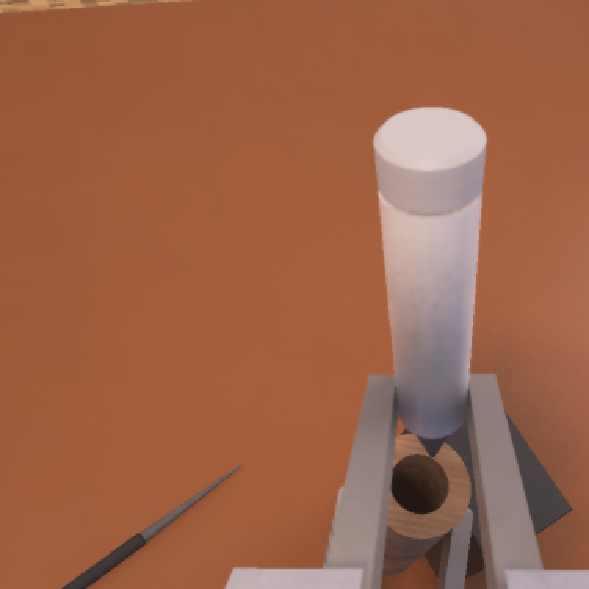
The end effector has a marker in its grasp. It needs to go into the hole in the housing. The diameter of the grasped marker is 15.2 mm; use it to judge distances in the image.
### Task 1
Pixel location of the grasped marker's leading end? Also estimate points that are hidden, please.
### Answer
[432, 454]
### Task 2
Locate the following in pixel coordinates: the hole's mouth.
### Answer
[419, 483]
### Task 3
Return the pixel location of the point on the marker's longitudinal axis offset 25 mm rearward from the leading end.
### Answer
[432, 397]
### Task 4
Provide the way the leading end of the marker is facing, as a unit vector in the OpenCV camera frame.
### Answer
[0.04, 0.64, 0.77]
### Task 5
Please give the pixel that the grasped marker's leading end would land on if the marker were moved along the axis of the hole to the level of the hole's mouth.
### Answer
[411, 485]
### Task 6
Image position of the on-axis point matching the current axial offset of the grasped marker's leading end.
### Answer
[442, 452]
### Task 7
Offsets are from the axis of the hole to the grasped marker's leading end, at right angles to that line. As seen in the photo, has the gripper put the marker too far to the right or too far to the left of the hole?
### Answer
It has put it too far to the left.
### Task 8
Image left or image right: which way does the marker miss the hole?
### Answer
Image left
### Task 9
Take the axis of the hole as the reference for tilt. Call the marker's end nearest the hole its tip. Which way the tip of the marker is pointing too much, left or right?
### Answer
It points too much to the right.
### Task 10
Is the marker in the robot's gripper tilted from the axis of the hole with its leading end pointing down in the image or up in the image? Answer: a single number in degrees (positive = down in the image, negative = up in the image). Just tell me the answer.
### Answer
+9
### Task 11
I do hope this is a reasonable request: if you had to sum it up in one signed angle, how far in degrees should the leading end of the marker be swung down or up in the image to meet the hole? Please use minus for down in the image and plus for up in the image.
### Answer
+9°
